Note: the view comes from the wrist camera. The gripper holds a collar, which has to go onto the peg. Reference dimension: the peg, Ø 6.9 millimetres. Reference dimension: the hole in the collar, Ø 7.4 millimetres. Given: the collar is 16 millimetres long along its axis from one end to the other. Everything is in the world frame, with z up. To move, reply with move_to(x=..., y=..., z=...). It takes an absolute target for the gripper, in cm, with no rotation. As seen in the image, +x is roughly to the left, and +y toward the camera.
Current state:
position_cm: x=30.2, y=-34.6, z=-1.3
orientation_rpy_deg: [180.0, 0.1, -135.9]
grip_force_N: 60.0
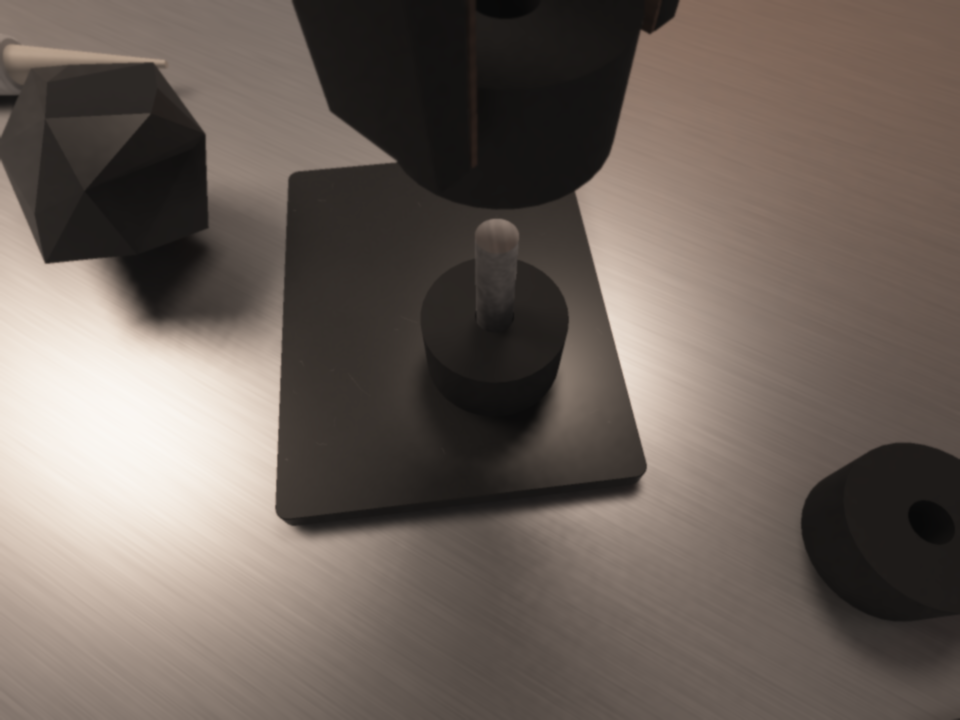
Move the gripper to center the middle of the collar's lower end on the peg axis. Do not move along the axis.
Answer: move_to(x=30.2, y=-34.6, z=-1.3)
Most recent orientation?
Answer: [180.0, 0.1, -135.9]
